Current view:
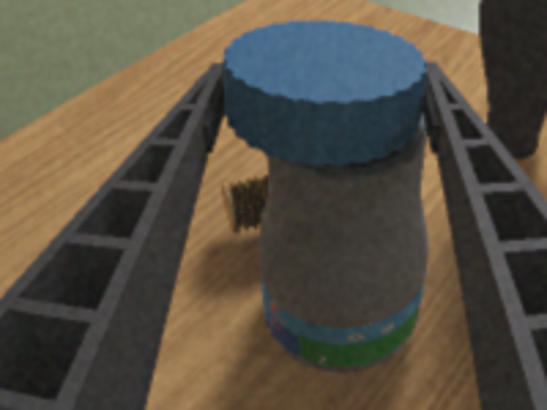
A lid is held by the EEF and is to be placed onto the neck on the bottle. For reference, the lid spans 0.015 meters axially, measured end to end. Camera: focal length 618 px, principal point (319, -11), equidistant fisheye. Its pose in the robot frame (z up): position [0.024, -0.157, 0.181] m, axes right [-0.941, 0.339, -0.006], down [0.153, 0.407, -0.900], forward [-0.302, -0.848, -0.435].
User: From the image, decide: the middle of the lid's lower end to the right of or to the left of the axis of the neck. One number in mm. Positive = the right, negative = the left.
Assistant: -6.0
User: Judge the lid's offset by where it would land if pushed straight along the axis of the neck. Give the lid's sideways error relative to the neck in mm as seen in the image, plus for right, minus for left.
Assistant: -6.0 mm
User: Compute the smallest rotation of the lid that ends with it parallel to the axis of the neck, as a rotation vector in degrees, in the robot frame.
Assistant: [-7, 5, 0]
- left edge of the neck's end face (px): (268, 122)
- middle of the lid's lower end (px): (322, 112)
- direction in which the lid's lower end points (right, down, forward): [-0.04, 0.95, 0.30]
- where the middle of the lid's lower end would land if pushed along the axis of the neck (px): (322, 130)
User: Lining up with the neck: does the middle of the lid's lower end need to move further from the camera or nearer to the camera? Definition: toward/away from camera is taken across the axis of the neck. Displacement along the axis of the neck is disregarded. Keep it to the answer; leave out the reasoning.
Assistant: further
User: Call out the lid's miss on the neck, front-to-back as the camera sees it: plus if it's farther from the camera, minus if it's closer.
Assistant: -3.2 mm
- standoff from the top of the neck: 5.9 mm
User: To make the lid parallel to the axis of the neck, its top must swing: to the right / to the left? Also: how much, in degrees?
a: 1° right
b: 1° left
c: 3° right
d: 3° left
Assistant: d
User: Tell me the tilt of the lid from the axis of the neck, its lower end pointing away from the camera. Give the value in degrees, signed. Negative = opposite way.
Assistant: -9
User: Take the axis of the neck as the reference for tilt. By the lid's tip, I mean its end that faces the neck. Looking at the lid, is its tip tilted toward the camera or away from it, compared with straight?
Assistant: toward
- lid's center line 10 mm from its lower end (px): (324, 75)
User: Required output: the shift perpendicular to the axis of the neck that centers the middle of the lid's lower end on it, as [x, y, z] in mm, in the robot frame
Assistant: [-6.7, -0.8, 0.0]
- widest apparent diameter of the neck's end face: 156 px
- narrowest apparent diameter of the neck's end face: 96 px
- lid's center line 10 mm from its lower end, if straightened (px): (322, 78)
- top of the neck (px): (346, 123)
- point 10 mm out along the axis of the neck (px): (347, 91)
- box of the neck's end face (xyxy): [268, 79, 424, 176]
